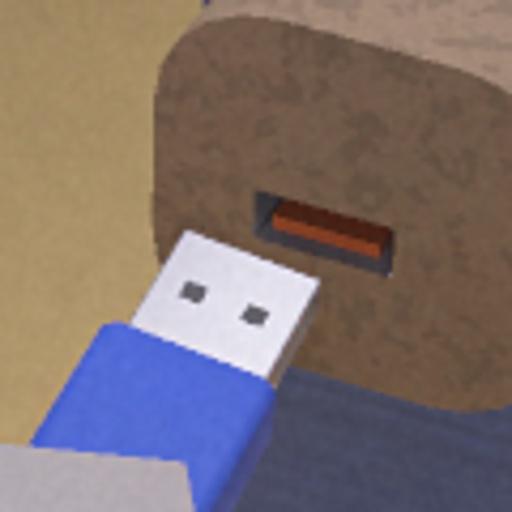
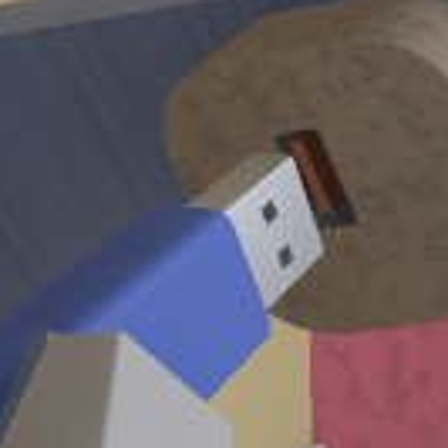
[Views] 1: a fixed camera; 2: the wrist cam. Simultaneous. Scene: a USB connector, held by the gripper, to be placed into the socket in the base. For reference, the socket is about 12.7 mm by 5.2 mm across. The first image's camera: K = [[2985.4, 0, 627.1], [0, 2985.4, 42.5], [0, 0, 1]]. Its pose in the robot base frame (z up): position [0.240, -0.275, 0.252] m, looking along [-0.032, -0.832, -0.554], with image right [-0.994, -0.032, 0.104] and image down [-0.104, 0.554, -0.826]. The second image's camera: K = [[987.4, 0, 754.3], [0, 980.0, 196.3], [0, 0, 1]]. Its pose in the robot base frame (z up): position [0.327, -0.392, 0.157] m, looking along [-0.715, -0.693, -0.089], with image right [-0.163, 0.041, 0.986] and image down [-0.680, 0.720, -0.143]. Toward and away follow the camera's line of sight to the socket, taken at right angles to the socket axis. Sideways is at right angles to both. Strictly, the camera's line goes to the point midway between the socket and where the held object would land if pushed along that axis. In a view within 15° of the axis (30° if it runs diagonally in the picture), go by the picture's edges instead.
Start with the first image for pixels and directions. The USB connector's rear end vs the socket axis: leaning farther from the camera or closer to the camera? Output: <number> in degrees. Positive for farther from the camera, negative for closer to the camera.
9.9
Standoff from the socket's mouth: 9.5 mm
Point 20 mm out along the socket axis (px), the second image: (235, 282)
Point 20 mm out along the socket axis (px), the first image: (223, 375)
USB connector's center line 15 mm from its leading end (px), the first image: (172, 407)
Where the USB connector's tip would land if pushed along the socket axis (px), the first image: (297, 206)
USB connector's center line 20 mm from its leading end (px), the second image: (156, 323)
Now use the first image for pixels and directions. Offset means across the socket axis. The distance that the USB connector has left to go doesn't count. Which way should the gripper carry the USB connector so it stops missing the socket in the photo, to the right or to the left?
It should carry it to the right.
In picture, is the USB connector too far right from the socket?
No
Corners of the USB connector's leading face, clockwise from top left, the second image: (253, 151), (293, 153), (326, 252), (288, 248)
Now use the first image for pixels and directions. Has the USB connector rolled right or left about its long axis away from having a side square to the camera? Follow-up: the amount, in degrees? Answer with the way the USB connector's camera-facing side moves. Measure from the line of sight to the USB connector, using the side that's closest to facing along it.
Left, 14.3 degrees
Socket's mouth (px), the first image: (323, 233)
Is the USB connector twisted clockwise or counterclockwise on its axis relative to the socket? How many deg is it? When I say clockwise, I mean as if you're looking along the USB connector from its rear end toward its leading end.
Clockwise, 7.3 degrees
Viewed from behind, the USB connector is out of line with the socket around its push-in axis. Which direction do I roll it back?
Counterclockwise
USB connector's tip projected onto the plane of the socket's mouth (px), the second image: (325, 160)
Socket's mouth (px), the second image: (317, 180)
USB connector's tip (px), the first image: (251, 271)
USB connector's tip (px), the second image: (290, 203)
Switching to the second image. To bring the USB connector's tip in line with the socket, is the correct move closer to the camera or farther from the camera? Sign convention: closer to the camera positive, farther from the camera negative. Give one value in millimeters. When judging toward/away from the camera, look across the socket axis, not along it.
-3.1
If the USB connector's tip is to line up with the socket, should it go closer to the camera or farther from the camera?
Farther
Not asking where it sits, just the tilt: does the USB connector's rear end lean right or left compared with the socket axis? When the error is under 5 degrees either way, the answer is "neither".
Left
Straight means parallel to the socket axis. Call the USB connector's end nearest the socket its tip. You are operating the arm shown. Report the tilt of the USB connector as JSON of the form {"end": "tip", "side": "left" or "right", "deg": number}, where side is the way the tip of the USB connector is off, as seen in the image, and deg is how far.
{"end": "tip", "side": "right", "deg": 6.6}
